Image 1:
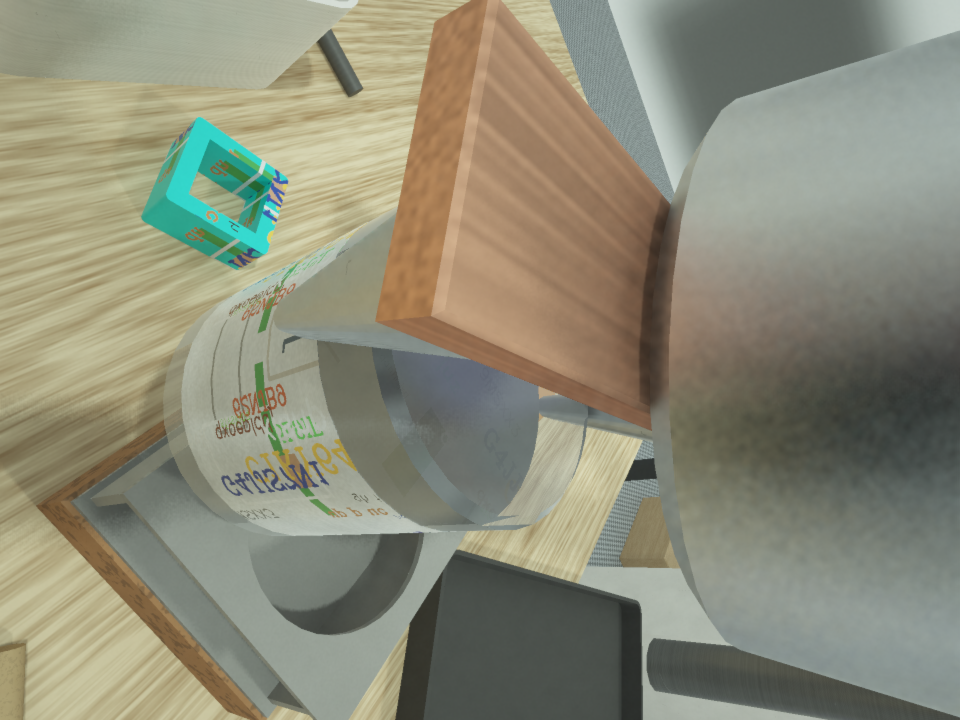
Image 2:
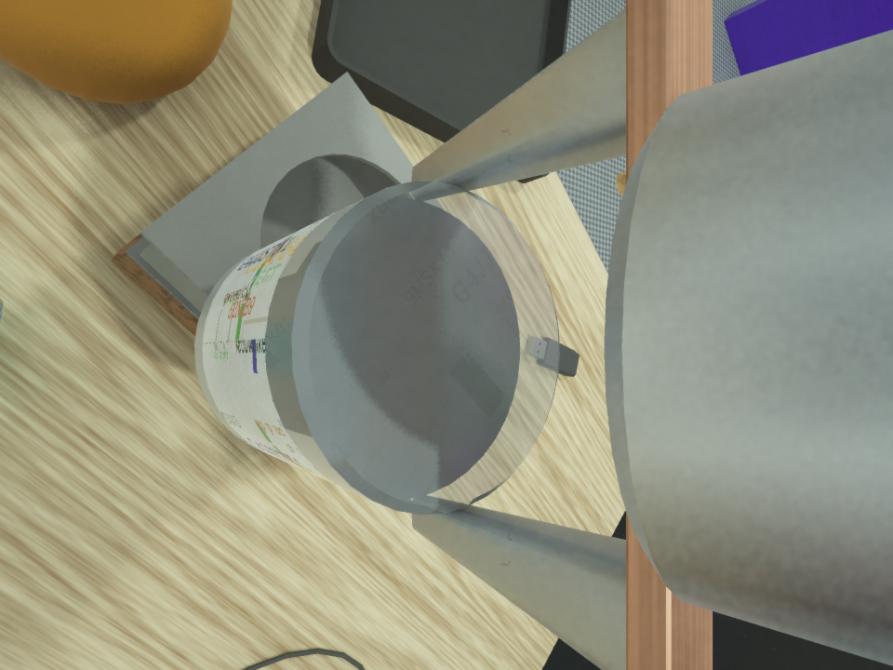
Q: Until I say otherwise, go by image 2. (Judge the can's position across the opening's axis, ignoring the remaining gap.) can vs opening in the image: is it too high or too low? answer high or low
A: low

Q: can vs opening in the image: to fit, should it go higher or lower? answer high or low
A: high

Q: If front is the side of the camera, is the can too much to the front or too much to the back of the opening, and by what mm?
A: Too much to the front, 32.8 mm.

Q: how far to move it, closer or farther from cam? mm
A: farther, 32.8 mm
